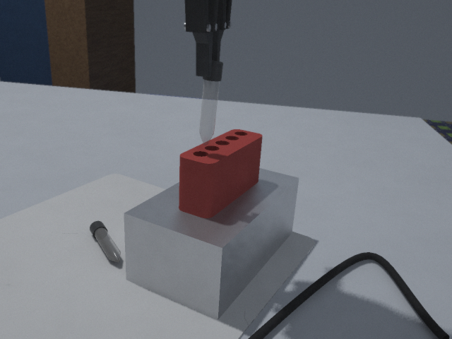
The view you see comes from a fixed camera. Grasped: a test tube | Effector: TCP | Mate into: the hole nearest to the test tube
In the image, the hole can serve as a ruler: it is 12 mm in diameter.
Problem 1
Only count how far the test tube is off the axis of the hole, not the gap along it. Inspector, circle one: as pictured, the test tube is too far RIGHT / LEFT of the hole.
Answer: Right
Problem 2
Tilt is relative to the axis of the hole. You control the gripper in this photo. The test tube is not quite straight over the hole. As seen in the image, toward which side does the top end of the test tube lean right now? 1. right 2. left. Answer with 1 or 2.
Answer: 1
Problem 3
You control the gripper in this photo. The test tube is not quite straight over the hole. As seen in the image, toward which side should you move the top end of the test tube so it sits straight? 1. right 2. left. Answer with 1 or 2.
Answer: 2
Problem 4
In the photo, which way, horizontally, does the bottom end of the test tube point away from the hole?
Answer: Left
